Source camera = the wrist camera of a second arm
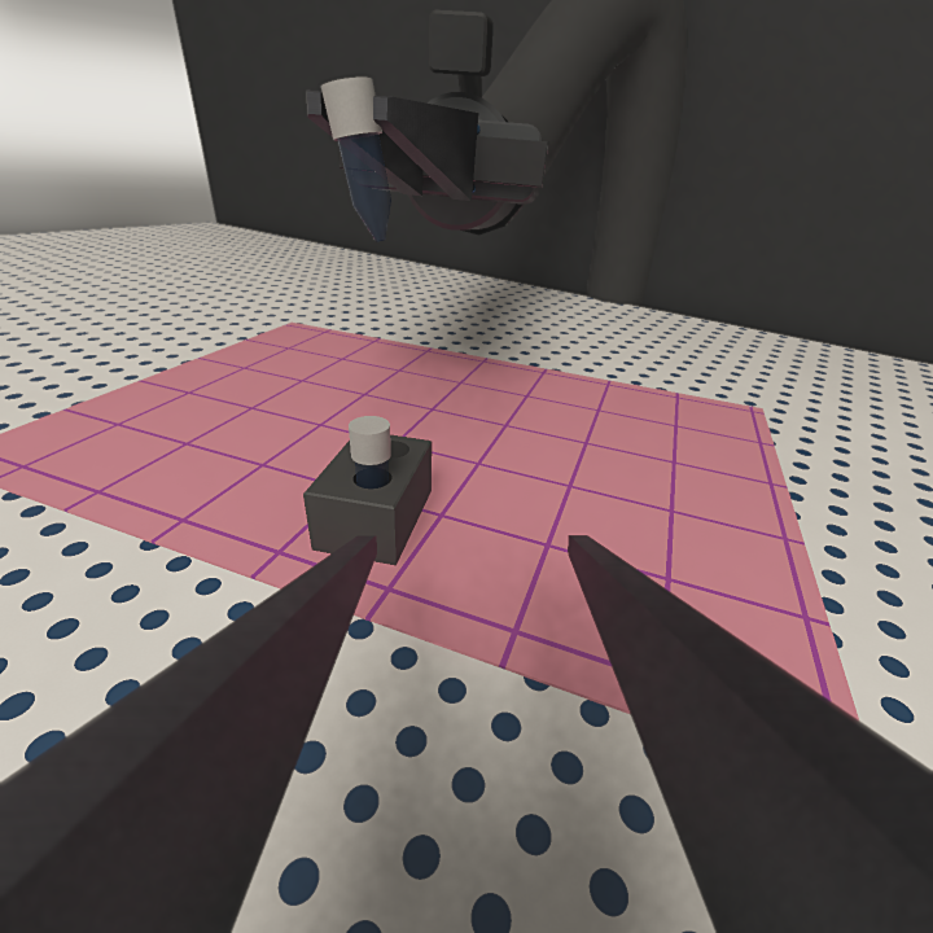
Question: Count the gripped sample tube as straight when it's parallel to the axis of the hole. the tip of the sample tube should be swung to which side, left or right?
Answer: left

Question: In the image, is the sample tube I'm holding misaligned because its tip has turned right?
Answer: Yes

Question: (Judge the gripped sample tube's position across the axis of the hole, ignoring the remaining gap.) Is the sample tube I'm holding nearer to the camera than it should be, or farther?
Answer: It's nearer than it should be.

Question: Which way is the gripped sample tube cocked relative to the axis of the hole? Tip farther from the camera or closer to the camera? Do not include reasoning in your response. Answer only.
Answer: Closer

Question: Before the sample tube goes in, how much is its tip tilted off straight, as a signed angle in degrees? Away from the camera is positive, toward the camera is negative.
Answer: -3°

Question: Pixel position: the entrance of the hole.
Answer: [392, 449]

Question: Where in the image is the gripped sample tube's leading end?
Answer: [380, 240]

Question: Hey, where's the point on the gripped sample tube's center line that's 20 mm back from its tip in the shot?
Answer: [366, 173]

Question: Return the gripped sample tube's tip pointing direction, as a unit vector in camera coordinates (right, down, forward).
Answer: [0.14, 0.84, 0.52]

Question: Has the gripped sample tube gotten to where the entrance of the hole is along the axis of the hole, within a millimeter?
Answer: No

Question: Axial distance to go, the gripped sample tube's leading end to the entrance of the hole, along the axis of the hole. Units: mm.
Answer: 86.6 mm

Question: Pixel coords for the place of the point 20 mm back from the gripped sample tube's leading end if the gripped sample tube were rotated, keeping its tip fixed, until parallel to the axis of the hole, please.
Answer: [377, 173]

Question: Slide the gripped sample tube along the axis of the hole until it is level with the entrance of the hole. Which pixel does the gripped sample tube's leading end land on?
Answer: [388, 454]
